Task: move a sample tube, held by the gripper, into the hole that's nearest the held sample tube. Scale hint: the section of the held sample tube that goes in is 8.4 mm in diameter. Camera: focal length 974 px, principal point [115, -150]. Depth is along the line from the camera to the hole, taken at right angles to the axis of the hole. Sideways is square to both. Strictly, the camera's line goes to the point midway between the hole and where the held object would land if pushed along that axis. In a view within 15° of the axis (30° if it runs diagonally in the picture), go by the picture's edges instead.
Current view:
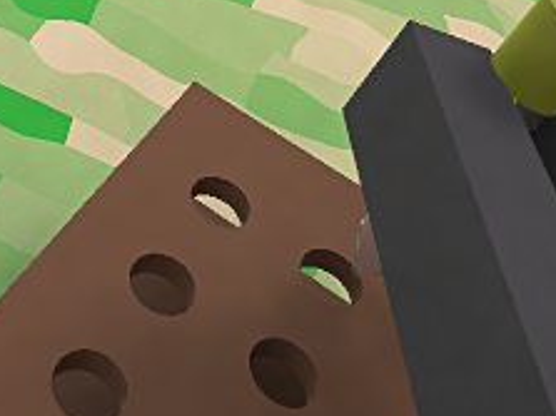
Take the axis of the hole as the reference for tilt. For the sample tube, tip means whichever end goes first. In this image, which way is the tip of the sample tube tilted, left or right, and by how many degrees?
Left, 7 degrees
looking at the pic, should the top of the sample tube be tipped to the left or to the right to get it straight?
left
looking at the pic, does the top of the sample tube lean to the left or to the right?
right
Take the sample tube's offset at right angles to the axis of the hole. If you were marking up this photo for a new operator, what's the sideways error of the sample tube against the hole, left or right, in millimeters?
Right, 2.9 mm
